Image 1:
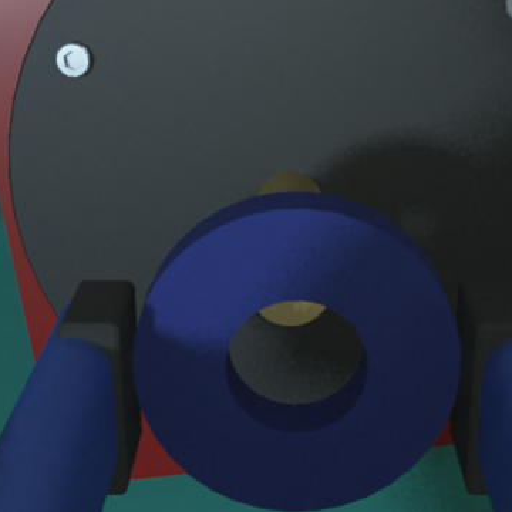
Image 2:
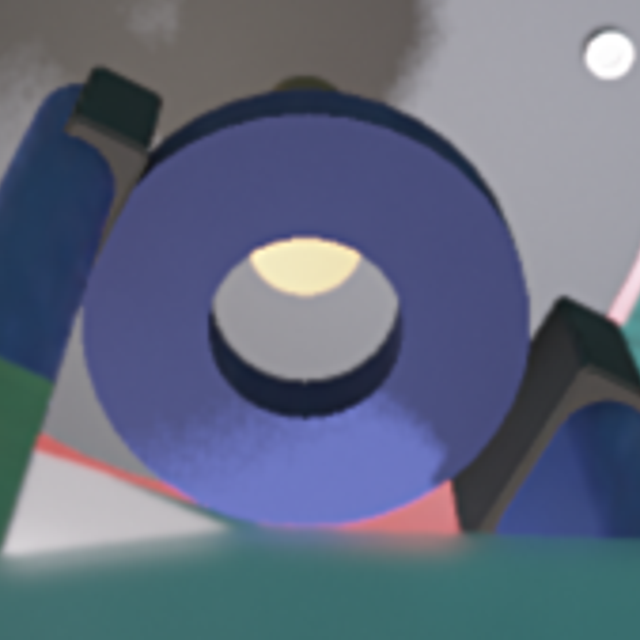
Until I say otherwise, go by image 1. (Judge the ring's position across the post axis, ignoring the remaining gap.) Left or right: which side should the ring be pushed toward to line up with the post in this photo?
left
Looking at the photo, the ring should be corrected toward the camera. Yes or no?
Yes
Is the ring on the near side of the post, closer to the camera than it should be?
No
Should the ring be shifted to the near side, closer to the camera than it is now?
Yes
